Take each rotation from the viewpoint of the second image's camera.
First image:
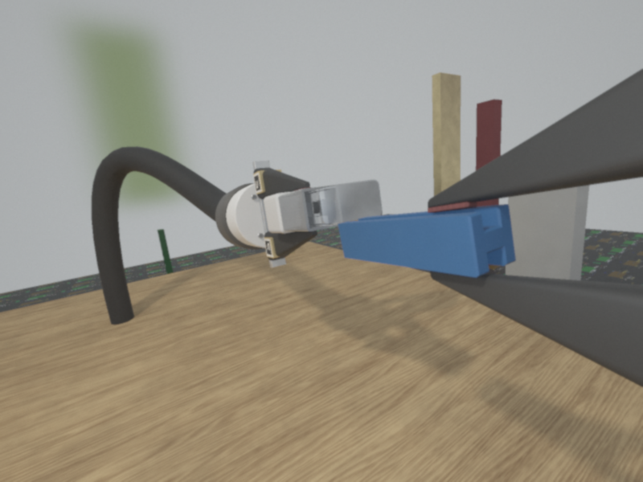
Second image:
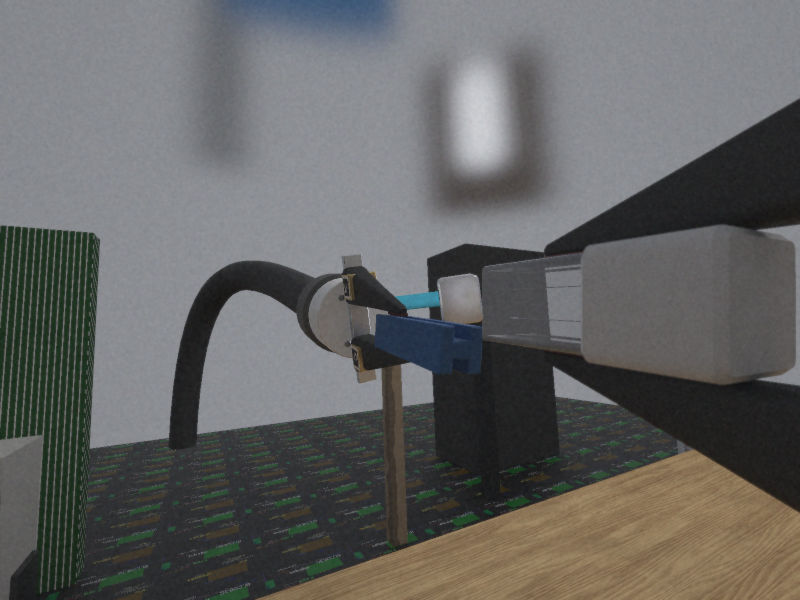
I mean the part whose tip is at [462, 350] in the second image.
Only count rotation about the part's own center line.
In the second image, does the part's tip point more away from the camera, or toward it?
Toward

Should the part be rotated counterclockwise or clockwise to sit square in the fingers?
Counterclockwise

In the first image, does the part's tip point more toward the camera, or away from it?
Away
